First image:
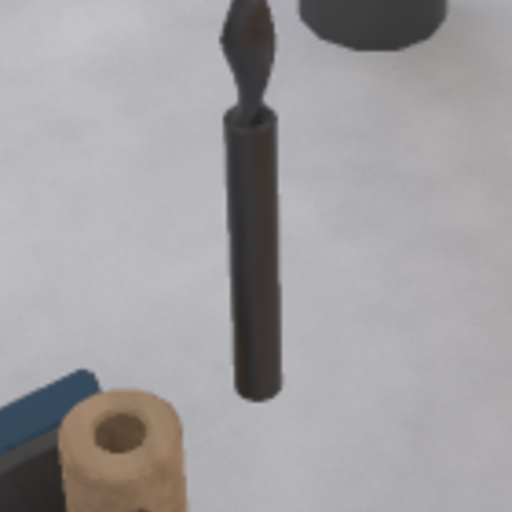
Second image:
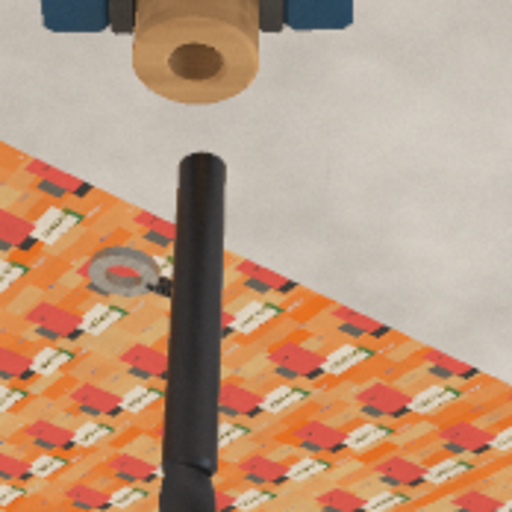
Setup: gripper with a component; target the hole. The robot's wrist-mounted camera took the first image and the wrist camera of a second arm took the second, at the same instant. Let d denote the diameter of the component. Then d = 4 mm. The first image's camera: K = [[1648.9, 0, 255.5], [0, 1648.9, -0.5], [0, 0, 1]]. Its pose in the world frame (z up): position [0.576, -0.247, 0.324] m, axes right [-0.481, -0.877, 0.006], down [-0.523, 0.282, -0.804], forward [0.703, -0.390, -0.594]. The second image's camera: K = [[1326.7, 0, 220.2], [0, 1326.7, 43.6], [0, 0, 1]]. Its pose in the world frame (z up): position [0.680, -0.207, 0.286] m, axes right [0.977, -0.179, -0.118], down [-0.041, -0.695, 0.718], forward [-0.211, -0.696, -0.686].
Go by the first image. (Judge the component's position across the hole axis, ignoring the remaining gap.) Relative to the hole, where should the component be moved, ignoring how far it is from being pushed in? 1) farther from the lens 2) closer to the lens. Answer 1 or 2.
2

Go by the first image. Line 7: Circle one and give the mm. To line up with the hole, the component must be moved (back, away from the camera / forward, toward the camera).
Forward, toward the camera, 3.2 mm

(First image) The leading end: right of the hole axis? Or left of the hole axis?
Right

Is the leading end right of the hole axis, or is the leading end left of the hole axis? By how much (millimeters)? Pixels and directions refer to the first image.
Right, 11.5 mm
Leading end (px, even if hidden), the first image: (258, 388)
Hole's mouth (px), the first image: (120, 429)
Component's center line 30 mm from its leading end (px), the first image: (249, 88)
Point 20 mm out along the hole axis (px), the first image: (100, 236)
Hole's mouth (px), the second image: (195, 65)
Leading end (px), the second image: (202, 163)
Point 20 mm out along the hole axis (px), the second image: (184, 281)
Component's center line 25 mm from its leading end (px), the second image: (190, 438)
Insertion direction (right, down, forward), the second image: [0.02, -0.72, 0.70]
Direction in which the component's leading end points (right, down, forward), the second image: [0.02, -0.72, 0.69]
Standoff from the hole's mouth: 0.2 mm
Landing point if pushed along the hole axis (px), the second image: (202, 162)
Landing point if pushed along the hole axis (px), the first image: (258, 389)
